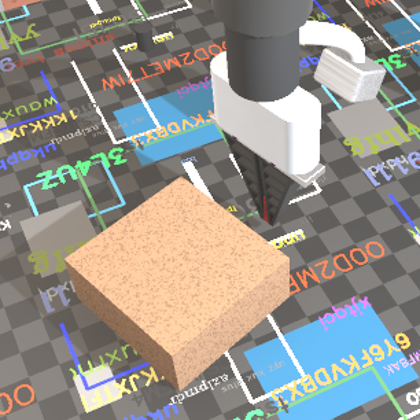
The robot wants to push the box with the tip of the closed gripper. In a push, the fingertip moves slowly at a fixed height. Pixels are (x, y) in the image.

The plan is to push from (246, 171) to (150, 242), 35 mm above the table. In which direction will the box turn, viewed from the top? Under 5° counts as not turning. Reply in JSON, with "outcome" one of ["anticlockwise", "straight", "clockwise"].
{"outcome": "anticlockwise"}
